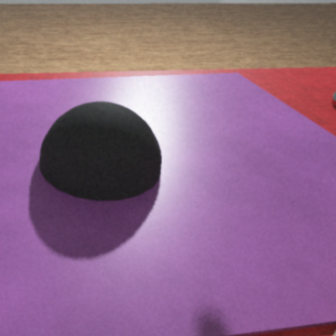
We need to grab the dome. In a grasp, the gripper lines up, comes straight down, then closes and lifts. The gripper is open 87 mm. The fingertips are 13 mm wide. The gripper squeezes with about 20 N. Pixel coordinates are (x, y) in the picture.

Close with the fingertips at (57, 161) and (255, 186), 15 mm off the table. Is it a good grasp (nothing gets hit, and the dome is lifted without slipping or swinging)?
No
